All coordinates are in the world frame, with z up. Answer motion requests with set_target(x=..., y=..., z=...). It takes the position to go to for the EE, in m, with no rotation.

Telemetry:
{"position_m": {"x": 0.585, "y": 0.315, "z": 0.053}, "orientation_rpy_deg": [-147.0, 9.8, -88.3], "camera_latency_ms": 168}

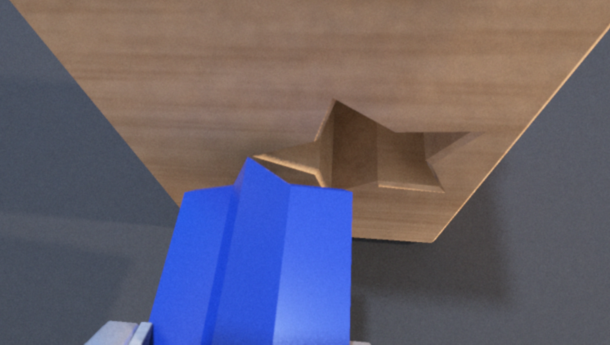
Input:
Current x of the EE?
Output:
0.585 m
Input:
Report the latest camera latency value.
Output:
168 ms
